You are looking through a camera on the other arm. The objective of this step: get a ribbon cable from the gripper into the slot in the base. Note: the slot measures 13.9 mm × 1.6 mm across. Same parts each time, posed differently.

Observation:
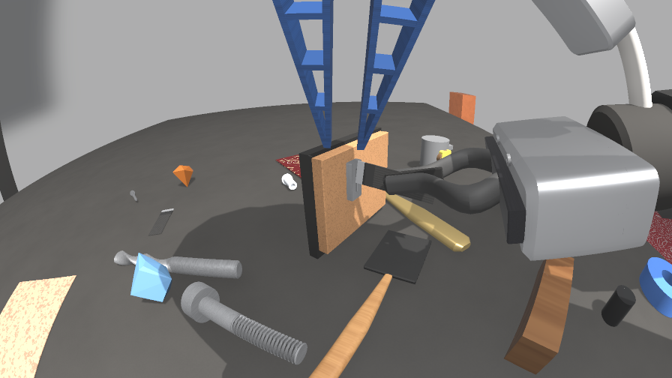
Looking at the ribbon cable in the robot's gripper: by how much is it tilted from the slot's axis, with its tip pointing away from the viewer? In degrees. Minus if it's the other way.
-12
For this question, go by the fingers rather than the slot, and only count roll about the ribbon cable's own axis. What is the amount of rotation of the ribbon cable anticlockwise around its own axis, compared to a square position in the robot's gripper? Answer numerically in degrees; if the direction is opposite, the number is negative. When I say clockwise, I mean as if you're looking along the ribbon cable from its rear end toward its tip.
0
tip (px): [356, 171]
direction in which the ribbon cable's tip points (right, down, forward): [-0.89, -0.27, 0.37]
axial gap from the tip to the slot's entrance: 1.0 mm

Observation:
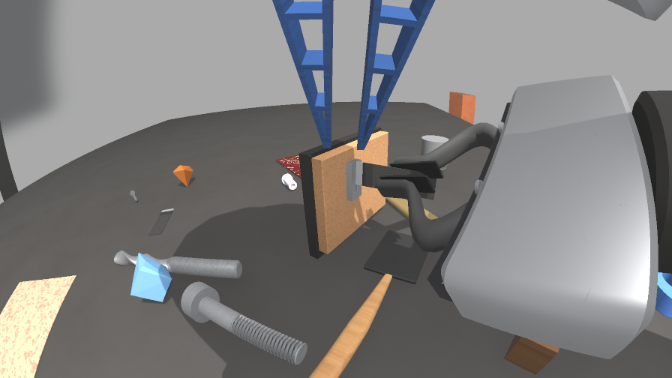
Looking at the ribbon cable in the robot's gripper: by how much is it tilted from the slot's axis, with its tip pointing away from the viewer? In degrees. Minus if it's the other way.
-5
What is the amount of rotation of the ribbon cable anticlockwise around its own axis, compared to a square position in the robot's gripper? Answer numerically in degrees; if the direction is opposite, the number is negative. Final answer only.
-32
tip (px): [356, 172]
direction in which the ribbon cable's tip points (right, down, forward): [-0.85, -0.19, 0.49]
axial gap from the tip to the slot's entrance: 0.3 mm
